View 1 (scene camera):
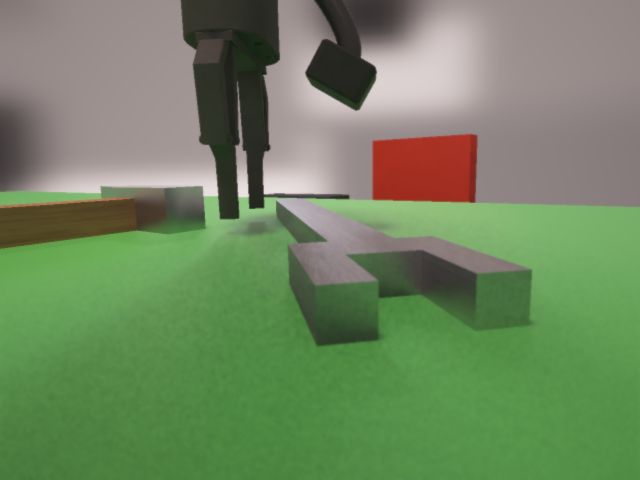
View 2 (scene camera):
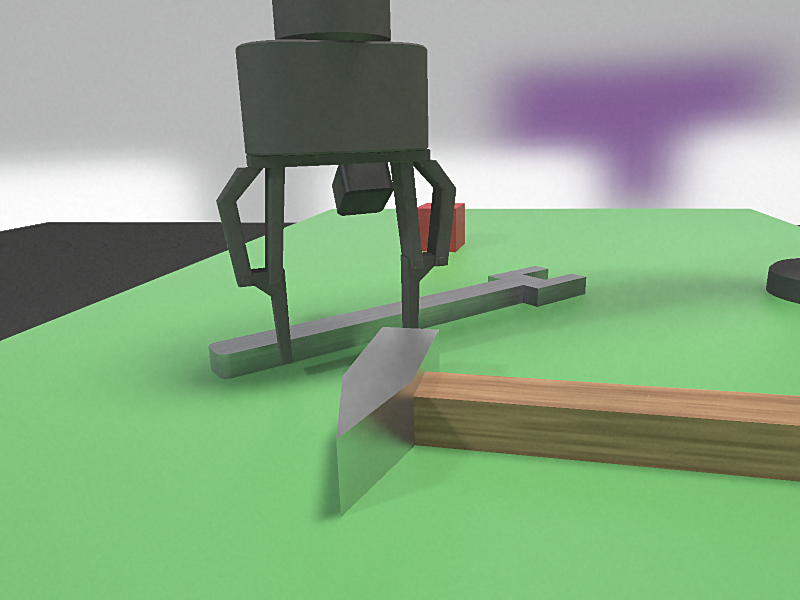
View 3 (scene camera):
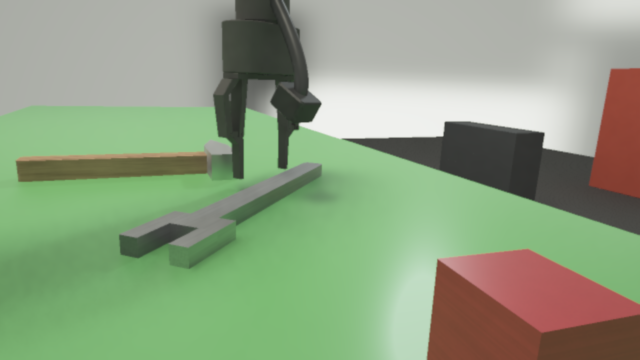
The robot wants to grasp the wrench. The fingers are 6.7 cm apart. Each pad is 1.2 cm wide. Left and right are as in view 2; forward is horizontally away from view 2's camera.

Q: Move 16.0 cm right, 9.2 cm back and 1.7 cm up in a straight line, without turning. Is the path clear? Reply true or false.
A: false
